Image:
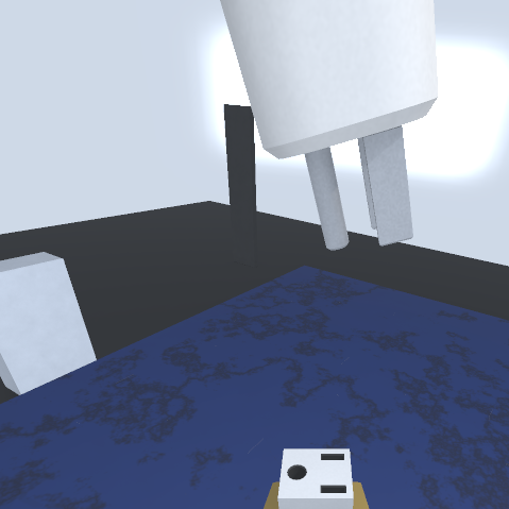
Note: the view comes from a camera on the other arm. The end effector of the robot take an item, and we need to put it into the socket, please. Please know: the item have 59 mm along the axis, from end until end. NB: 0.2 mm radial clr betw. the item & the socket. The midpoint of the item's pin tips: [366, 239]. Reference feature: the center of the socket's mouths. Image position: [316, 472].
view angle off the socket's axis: 41 deg
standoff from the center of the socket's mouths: 68.0 mm
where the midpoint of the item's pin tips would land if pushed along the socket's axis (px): [351, 465]
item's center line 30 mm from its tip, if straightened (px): [379, 42]
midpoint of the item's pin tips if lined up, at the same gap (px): [312, 243]

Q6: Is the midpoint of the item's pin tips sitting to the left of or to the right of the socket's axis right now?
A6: right

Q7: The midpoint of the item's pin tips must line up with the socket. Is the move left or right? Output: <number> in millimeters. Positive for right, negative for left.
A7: -10.8

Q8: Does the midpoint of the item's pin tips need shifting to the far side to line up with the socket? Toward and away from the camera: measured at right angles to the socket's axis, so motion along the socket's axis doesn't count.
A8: no

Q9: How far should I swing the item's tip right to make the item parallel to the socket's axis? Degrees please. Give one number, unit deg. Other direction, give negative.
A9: -14

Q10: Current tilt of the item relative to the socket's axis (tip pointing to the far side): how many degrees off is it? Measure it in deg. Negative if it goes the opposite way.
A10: 1
